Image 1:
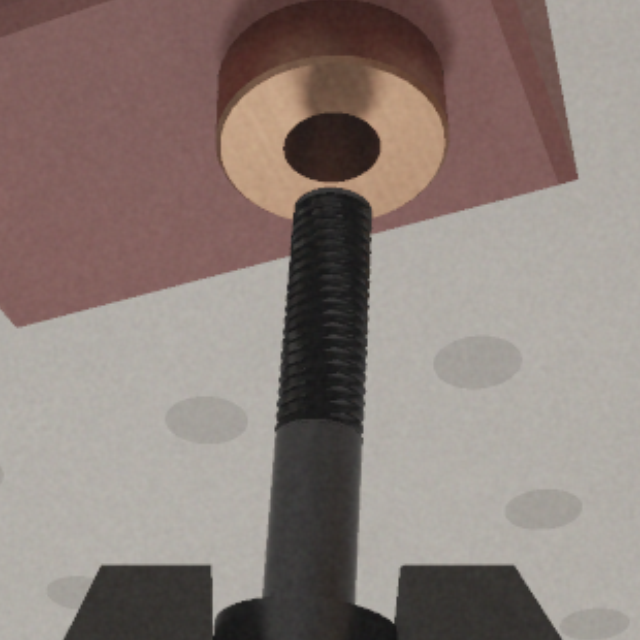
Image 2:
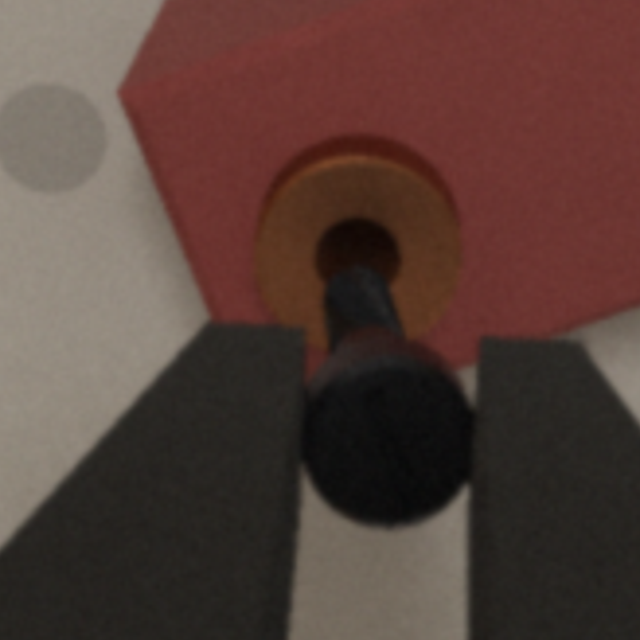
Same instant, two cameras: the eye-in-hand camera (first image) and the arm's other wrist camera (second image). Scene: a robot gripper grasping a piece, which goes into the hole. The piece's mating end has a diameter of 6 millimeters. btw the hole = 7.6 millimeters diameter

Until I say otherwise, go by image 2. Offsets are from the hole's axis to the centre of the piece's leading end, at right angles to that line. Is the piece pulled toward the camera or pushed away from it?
pushed
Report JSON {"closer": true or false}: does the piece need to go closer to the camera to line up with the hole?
{"closer": true}
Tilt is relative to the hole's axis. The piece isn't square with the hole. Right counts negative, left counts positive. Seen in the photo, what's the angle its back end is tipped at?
-3.8°
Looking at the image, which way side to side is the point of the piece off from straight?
Left
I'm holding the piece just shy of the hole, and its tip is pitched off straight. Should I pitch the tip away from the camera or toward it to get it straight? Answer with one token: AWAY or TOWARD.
TOWARD
